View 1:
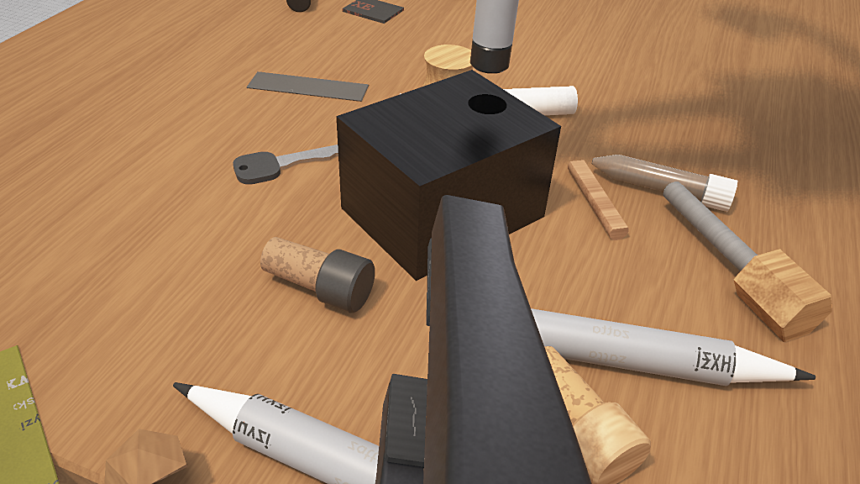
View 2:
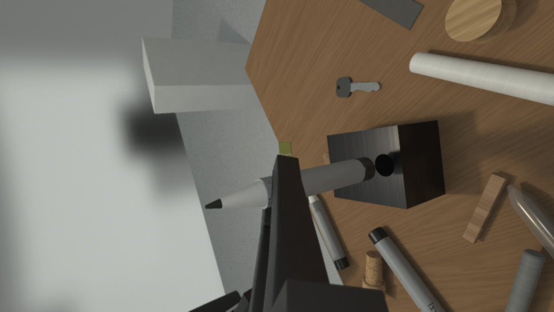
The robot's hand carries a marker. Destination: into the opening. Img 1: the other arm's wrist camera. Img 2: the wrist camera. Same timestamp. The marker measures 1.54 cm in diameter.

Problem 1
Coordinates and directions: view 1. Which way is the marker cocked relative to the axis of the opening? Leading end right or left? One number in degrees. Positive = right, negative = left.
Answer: -1

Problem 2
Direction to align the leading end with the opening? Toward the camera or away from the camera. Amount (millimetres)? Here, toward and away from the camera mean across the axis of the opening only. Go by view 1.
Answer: 0 mm

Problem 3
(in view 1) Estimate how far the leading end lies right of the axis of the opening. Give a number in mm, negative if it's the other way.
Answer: -1

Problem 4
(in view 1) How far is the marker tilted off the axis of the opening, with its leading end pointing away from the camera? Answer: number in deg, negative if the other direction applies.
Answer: -2

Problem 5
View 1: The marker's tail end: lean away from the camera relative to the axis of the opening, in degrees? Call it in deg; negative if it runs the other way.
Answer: 2
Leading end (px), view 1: x=489, y=65
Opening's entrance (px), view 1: x=487, y=104
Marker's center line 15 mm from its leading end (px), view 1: x=494, y=29
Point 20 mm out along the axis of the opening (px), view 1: x=492, y=58
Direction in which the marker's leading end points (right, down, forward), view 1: [-0.07, 0.77, 0.64]
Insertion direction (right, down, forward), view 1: [-0.04, 0.75, 0.66]
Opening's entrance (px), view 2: x=384, y=165
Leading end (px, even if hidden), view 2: x=366, y=168
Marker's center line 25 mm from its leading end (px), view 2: x=339, y=174
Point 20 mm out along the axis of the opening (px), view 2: x=363, y=170
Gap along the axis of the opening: 17 mm
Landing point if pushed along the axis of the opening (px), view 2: x=383, y=164
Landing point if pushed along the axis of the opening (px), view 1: x=485, y=103
